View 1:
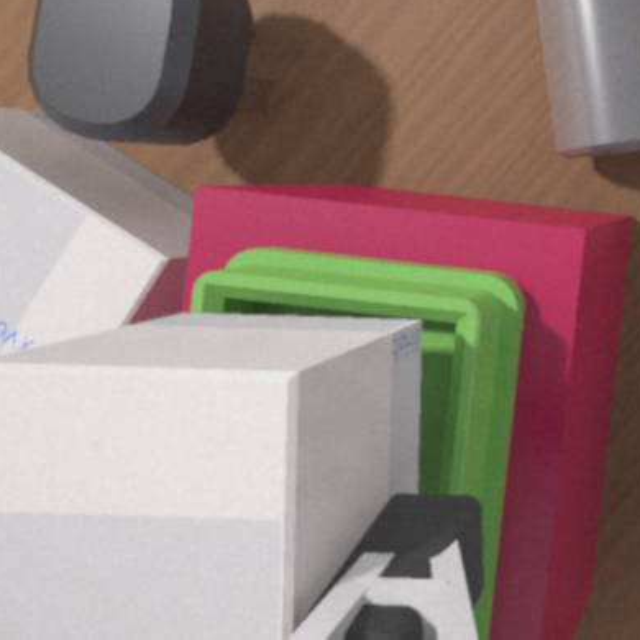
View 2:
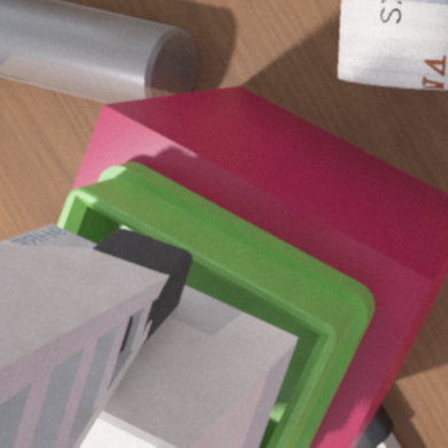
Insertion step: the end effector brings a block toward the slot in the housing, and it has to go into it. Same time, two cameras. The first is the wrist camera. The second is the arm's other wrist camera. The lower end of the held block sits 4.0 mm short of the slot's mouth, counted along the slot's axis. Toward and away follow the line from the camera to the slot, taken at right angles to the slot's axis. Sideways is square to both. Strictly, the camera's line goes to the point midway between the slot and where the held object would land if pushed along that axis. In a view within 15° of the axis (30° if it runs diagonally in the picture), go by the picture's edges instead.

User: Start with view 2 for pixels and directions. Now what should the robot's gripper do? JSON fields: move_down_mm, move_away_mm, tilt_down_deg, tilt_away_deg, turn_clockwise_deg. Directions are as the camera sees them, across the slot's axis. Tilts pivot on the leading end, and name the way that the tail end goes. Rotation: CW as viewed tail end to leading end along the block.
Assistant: {"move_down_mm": 0.2, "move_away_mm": -0.2, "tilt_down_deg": 0, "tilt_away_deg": 0, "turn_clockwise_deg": 5}
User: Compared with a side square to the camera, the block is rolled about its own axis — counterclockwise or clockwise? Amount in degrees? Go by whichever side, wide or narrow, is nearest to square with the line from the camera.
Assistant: counterclockwise, 33°
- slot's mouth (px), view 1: (314, 503)
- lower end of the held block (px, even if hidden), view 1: (300, 511)
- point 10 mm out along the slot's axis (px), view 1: (277, 530)
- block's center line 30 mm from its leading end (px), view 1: (155, 616)
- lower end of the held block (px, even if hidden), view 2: (151, 351)
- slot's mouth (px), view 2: (166, 342)
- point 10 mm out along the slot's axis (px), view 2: (131, 367)
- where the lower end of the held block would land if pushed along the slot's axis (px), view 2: (165, 341)
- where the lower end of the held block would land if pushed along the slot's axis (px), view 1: (314, 500)
